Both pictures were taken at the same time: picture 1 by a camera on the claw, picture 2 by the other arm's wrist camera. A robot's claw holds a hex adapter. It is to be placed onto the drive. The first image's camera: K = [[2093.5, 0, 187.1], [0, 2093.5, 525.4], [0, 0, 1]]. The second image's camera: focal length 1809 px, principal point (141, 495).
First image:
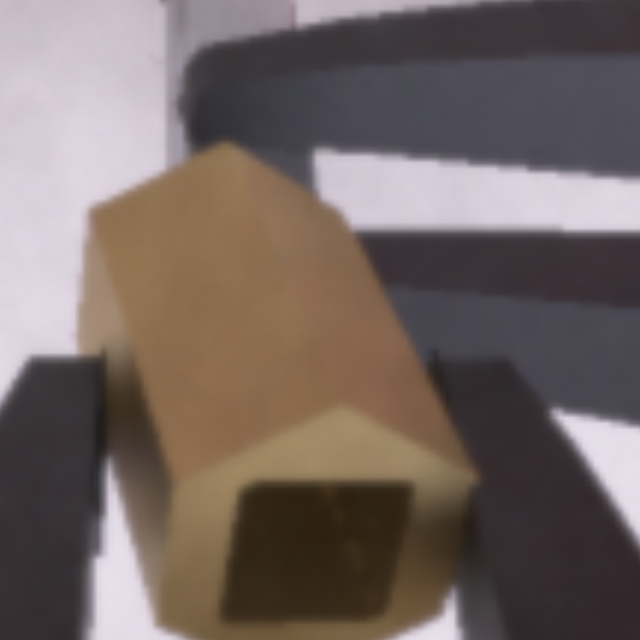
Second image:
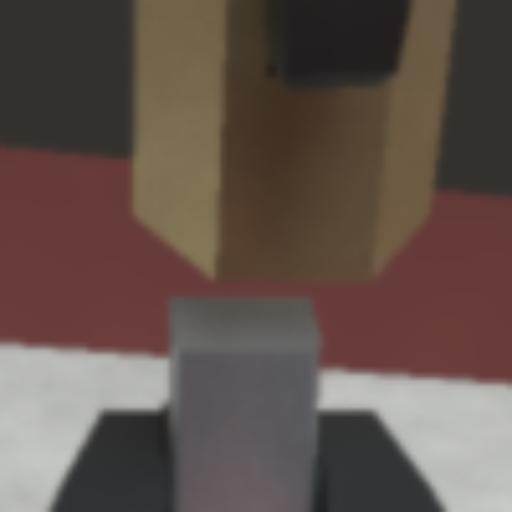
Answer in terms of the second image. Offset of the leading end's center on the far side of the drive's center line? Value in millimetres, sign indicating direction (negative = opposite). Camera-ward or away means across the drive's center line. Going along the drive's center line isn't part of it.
+4

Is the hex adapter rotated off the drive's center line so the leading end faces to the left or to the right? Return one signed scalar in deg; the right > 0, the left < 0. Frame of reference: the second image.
-1

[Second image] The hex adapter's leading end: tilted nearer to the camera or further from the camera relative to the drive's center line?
further

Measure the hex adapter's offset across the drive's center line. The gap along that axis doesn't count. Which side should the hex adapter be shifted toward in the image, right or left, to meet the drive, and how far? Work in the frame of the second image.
Left, 3 mm

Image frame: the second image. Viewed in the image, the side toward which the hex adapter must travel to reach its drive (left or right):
Left

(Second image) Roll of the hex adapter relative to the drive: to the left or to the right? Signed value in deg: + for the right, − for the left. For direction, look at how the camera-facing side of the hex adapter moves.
+1
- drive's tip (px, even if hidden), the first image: (243, 265)
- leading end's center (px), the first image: (207, 273)
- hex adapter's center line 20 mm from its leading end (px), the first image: (256, 401)
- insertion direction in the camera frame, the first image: [-0.01, -0.60, 0.80]
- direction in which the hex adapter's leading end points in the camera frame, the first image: [-0.19, -0.60, 0.77]
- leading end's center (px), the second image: (281, 218)
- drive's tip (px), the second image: (243, 321)
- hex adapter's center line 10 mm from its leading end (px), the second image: (288, 111)
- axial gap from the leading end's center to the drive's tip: 8 mm
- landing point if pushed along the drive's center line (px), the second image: (278, 305)
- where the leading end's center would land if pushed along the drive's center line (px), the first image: (205, 228)
